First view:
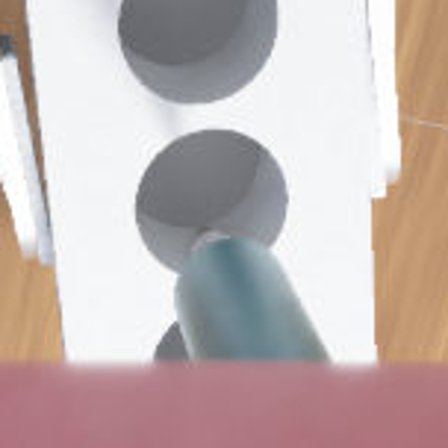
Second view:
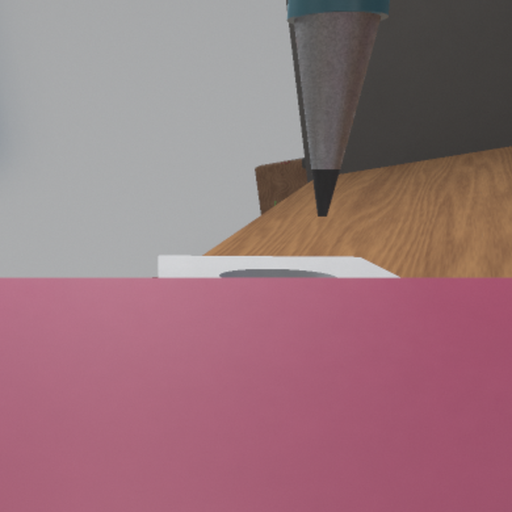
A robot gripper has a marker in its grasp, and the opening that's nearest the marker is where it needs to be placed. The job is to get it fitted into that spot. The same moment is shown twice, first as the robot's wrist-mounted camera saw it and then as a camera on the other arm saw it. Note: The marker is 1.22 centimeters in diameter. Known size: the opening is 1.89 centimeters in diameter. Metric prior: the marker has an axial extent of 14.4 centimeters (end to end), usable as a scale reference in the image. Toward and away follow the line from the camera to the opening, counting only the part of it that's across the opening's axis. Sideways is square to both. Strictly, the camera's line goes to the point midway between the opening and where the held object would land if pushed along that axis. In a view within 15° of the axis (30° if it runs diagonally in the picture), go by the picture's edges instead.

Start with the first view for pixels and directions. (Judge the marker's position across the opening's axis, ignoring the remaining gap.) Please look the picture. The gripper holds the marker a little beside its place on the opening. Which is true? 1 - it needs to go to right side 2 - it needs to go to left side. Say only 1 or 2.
1
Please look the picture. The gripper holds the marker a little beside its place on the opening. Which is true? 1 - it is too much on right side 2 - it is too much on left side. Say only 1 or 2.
2
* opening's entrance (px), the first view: (211, 205)
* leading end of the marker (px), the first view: (204, 231)
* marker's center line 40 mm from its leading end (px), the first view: (251, 344)
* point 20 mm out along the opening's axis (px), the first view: (232, 252)
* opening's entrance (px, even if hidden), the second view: (300, 299)
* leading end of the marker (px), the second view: (322, 216)
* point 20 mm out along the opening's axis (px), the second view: (310, 147)
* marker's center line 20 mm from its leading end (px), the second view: (334, 54)
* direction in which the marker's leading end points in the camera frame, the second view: [0.00, 0.96, 0.27]
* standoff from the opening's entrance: 11.2 mm
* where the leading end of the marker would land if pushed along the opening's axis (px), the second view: (316, 299)
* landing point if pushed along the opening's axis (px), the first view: (193, 206)
